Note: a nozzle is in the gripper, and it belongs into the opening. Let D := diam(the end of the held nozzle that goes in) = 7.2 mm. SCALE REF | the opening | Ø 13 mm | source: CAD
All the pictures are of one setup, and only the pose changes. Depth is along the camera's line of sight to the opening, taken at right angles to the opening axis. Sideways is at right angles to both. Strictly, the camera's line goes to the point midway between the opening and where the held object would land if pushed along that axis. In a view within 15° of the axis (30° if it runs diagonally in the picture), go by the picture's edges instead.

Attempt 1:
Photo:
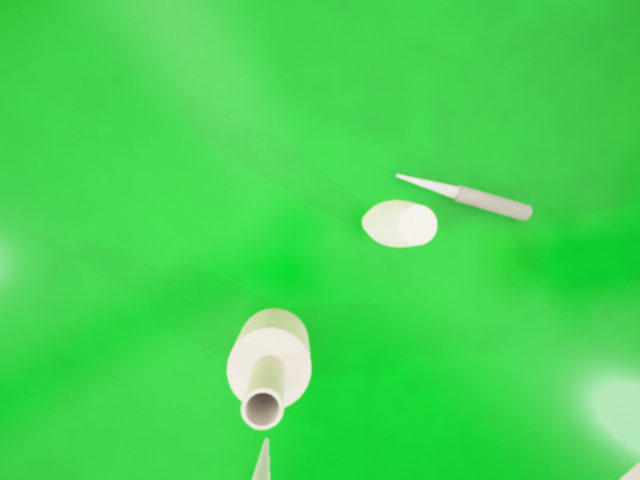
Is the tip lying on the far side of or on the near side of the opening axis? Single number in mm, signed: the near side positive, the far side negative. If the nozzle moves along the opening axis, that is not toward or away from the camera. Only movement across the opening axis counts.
-6.5

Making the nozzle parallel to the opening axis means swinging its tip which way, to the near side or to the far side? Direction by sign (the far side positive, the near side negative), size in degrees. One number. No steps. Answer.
-3

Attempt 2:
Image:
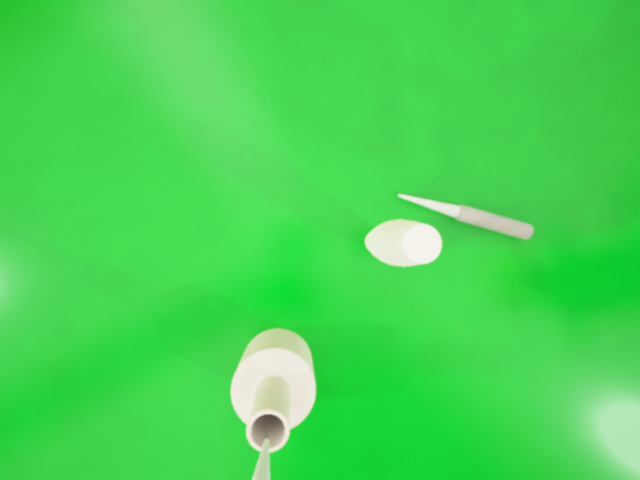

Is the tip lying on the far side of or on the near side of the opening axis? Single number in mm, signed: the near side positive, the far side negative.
0.0

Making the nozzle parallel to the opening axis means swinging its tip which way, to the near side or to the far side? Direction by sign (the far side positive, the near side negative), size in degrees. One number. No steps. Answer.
0

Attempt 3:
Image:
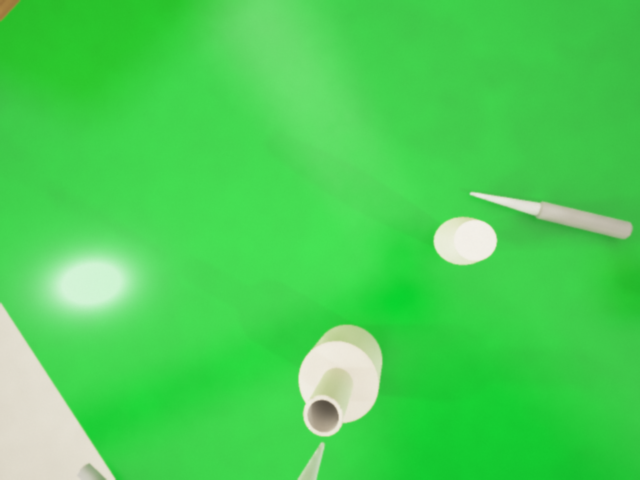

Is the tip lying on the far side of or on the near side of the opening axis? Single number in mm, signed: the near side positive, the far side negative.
-0.9

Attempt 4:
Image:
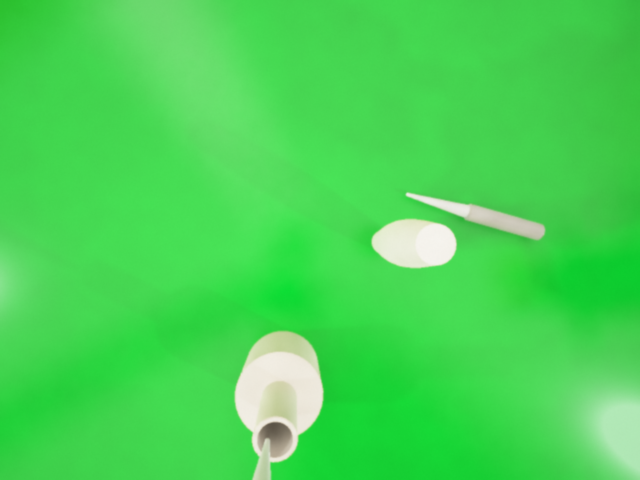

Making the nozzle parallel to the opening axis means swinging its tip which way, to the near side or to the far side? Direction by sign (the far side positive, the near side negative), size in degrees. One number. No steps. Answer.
0

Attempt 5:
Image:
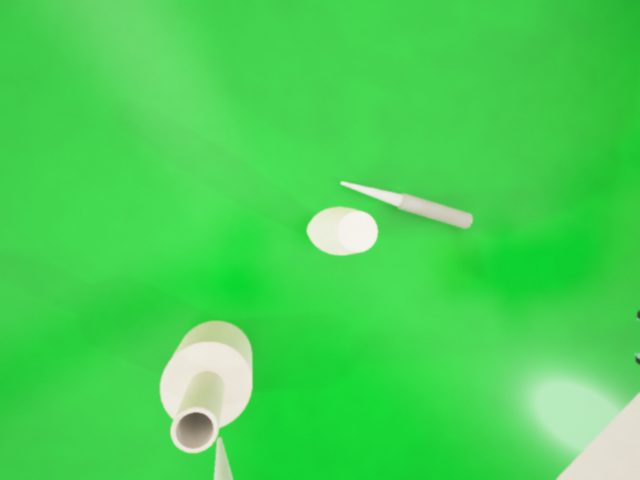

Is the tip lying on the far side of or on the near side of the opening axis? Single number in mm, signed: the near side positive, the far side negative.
-1.0

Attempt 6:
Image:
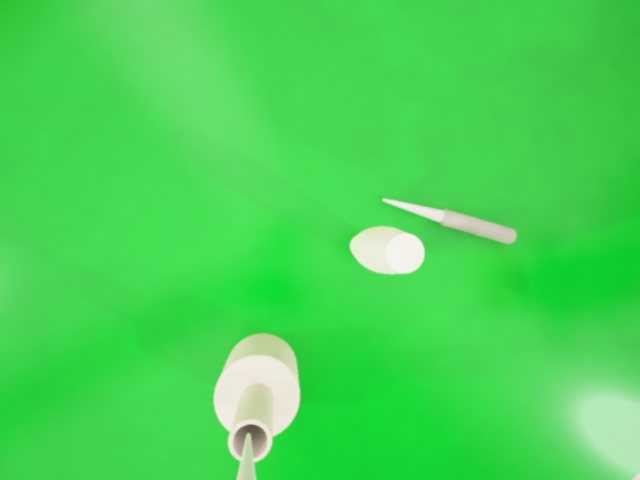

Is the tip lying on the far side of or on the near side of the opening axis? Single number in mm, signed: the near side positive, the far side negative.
5.6

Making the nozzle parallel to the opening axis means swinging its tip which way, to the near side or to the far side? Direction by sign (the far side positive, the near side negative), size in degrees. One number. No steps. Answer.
1

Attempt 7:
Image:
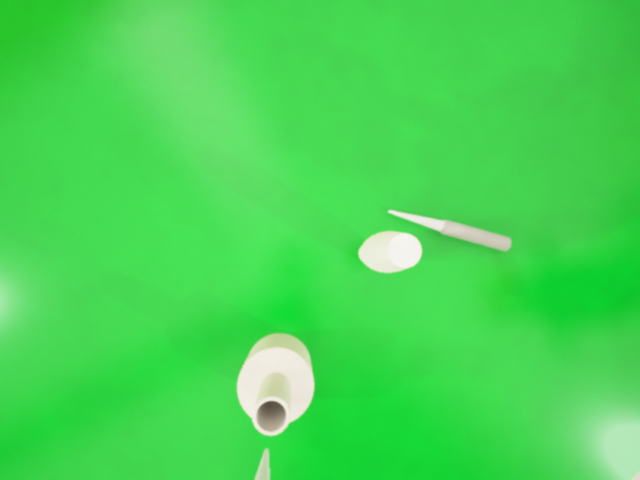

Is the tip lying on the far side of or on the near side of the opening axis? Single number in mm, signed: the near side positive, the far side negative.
-1.5

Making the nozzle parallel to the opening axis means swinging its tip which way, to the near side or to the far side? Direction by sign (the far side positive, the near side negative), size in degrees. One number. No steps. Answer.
0

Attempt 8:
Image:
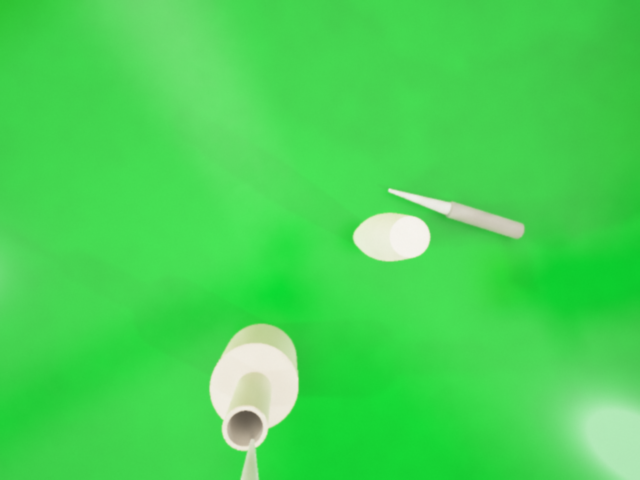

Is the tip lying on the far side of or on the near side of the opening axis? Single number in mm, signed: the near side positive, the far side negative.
-3.3
